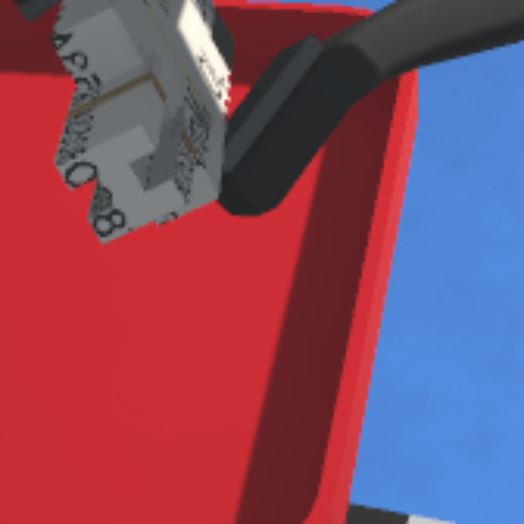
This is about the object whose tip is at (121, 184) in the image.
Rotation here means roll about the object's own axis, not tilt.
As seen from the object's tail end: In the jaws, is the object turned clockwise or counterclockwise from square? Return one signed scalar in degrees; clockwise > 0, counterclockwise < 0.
-16.6
